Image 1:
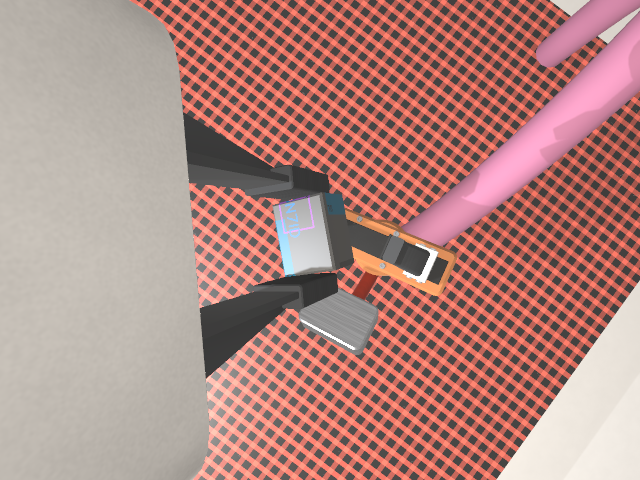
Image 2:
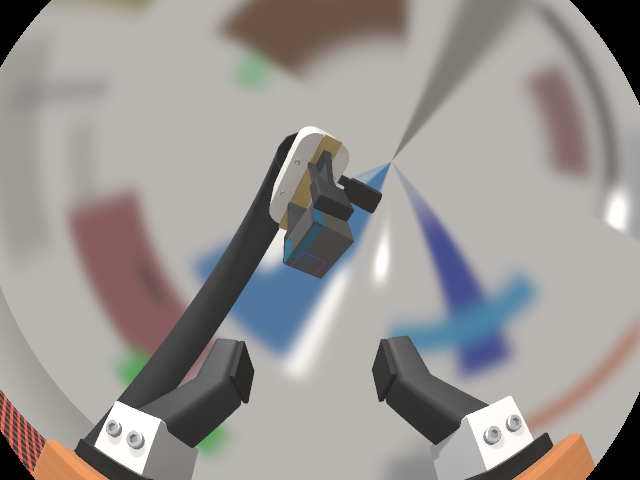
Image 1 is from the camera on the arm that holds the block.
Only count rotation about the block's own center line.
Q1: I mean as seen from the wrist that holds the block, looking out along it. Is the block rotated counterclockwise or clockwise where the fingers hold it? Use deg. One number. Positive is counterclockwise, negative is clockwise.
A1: +5
